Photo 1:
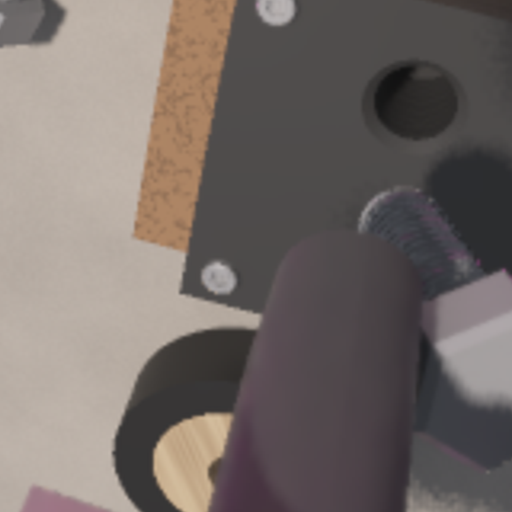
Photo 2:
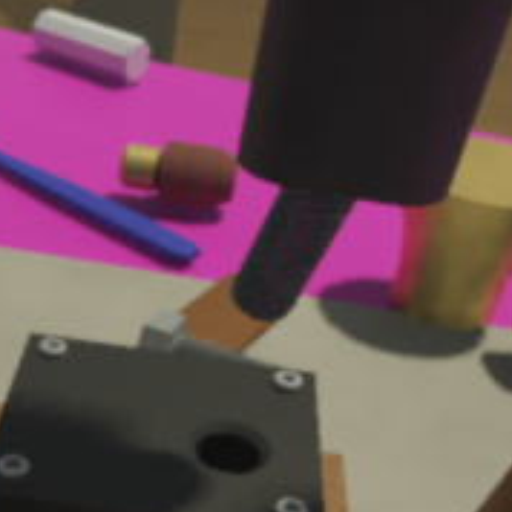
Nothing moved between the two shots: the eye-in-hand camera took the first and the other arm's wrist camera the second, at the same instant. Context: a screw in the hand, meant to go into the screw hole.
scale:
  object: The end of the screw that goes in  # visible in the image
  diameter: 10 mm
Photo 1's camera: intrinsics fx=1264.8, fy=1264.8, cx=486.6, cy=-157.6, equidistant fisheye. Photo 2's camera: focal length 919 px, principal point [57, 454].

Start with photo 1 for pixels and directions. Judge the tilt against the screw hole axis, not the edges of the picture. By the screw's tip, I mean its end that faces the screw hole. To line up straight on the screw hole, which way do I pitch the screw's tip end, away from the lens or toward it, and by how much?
Toward the lens, 9.0°
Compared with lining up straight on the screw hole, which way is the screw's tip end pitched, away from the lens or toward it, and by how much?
Away from the lens, 9.0°
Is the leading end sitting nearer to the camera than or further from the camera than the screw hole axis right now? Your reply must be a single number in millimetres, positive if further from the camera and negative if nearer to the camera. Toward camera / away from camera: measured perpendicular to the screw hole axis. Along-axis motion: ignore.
0.3
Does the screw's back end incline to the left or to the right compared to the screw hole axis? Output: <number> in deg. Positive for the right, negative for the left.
17.4
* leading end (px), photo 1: [399, 224]
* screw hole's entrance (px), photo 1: [415, 108]
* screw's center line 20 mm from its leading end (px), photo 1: [450, 306]
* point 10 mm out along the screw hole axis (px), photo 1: [410, 144]
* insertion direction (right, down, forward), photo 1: [0.00, -0.26, 0.97]
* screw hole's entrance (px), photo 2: [229, 446]
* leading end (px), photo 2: [260, 298]
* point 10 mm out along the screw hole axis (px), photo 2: [240, 399]
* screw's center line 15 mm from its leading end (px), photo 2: [300, 226]
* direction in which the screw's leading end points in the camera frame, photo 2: [-0.18, 0.52, 0.84]
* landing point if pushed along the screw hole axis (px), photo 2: [227, 445]
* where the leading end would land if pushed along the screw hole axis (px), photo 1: [414, 110]
